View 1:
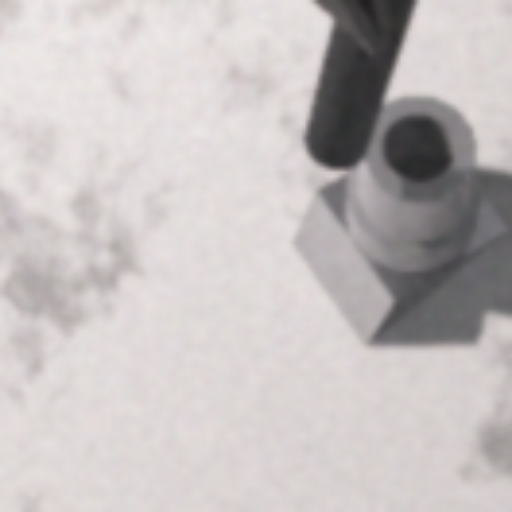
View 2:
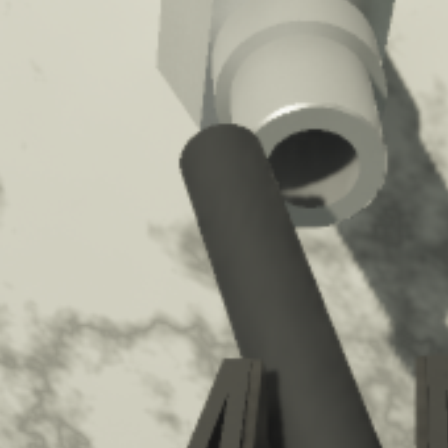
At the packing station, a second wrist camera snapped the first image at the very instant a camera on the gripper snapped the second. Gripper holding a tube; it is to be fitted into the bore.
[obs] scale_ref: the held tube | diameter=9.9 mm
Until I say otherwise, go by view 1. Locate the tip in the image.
[336, 142]

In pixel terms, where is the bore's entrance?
[418, 147]

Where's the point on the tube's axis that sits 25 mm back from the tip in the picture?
[362, 53]

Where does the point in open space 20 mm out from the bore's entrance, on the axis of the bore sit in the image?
[424, 89]

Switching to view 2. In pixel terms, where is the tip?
[221, 159]

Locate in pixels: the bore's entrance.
[312, 169]

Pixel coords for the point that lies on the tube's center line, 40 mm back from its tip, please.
[308, 399]

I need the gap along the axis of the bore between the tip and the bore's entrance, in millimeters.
7 mm

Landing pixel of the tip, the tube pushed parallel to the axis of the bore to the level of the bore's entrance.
[219, 127]

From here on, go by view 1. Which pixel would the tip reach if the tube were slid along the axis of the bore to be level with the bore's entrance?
[336, 160]

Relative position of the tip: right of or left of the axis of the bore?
Left

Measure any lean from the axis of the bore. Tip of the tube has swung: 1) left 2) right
1

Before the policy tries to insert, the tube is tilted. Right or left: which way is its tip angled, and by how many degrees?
Left, 9 degrees

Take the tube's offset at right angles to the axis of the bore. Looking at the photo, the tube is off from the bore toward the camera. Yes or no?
Yes

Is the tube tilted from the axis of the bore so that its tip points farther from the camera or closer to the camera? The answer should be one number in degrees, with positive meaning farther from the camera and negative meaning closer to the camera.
-5

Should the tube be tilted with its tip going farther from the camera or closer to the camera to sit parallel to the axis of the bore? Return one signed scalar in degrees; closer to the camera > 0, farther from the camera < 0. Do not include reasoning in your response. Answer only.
-5

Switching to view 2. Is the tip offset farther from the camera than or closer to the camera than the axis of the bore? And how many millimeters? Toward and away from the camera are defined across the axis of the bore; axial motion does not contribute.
Closer, 7 mm

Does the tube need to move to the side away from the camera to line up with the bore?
Yes

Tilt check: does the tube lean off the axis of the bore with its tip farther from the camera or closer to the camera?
Closer

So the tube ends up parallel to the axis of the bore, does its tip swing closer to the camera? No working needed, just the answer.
No
